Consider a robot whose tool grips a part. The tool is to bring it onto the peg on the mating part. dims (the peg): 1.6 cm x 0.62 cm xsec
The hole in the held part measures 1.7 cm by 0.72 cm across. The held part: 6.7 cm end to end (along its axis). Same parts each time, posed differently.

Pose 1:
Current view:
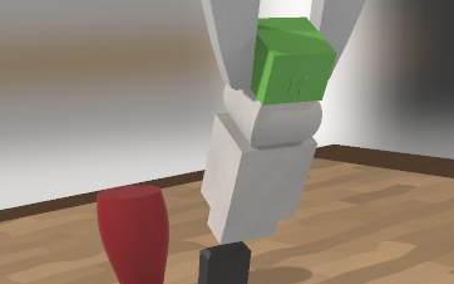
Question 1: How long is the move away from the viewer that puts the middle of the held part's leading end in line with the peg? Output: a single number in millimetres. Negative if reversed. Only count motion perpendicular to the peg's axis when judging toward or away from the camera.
-2.1

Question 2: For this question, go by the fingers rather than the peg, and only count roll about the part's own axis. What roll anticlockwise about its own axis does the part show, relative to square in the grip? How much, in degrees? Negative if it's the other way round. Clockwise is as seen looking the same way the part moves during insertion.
0

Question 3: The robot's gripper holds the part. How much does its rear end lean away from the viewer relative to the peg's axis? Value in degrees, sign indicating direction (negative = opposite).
-10

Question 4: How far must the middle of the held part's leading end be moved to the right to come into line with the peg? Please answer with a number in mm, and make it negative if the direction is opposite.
-4.4

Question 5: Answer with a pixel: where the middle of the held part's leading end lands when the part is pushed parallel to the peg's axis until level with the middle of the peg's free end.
(239, 244)

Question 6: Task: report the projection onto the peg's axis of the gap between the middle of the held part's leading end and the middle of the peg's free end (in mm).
5.7 mm

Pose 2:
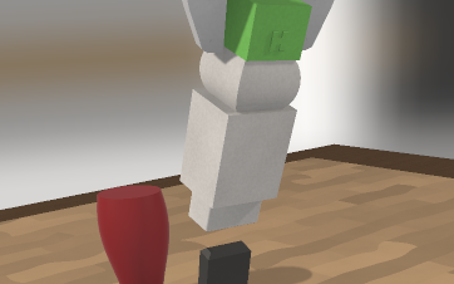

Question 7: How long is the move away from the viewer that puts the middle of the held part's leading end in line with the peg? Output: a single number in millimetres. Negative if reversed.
1.0

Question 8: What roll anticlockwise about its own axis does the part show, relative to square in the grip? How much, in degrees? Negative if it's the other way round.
13

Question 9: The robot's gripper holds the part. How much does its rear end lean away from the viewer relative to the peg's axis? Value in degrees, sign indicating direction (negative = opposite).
2

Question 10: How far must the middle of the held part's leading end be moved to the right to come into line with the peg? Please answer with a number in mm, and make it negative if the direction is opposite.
1.7

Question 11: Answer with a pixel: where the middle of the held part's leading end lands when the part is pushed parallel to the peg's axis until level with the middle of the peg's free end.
(221, 247)

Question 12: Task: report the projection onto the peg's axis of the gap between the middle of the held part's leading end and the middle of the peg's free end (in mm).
10.7 mm

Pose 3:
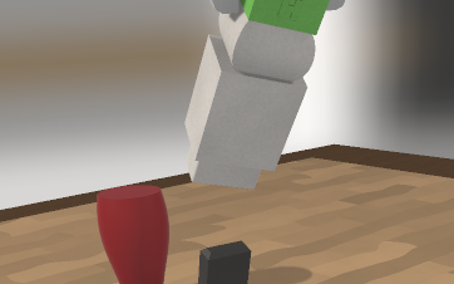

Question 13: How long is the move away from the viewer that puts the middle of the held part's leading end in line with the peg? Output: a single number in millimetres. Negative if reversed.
-2.2

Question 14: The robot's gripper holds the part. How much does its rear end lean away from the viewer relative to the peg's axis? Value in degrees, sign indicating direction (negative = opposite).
-8

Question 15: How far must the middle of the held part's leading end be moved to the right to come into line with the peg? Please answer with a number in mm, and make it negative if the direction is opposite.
3.6

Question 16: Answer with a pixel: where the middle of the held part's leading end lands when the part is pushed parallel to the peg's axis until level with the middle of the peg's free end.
(215, 241)

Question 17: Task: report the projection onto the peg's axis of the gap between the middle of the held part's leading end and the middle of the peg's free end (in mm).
24.0 mm

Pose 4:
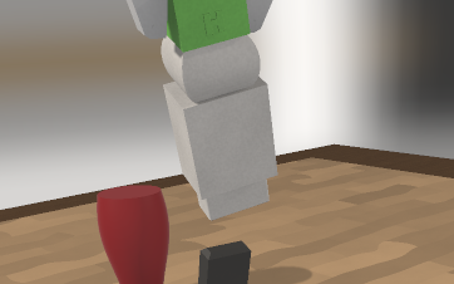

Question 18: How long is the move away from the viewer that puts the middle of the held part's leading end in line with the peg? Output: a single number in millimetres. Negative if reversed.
-1.1

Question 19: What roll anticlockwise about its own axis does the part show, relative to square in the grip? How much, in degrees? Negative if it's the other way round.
-7

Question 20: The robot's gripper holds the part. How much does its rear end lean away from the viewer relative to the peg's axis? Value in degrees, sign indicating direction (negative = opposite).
-4

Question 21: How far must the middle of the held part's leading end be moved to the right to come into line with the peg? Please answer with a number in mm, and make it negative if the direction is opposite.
-1.4

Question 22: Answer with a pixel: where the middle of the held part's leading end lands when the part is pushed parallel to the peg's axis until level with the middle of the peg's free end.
(230, 245)

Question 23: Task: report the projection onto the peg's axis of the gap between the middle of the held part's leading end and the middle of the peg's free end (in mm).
15.6 mm

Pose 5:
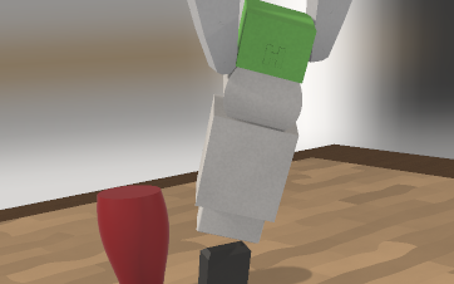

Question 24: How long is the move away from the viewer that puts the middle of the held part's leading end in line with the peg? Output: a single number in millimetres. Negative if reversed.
-0.1

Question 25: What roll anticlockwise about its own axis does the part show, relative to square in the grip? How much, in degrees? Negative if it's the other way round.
-28

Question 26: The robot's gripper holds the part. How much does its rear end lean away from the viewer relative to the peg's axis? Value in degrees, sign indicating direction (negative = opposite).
3

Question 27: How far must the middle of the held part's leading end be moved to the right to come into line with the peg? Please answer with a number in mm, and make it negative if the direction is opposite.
0.0

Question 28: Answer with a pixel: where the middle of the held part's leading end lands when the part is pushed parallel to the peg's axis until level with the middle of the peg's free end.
(226, 246)

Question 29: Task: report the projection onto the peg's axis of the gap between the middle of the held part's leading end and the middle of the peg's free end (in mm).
6.3 mm

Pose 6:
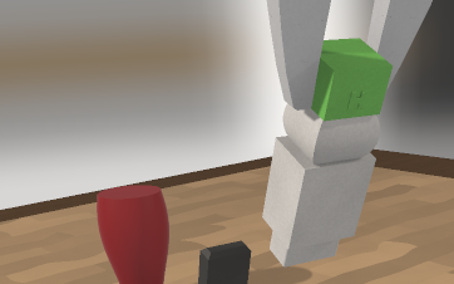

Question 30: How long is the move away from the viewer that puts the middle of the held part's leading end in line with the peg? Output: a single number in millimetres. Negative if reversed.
-1.8

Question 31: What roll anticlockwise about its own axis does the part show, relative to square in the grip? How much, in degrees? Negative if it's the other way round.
-2

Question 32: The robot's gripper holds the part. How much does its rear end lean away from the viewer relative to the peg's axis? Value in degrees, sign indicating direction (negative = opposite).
-4

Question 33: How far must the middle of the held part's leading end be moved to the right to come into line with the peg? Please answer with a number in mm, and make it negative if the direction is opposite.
-25.3

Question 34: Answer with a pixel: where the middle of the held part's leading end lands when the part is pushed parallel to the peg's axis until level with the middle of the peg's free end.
(302, 254)

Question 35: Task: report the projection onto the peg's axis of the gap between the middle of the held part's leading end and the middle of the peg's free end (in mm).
0.6 mm
